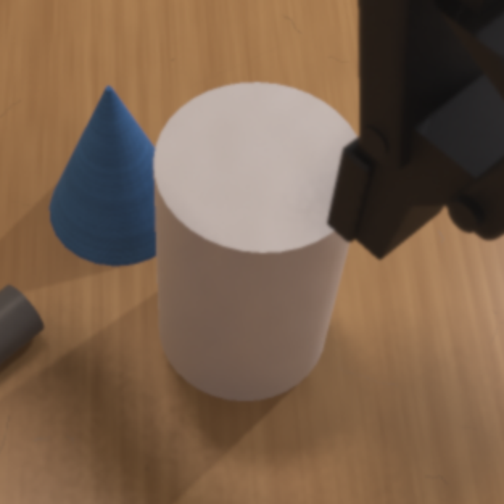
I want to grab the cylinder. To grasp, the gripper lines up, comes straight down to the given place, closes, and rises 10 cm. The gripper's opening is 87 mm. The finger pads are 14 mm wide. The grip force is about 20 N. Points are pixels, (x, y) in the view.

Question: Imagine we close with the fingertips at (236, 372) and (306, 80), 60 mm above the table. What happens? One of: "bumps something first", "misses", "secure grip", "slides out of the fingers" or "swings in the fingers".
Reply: secure grip
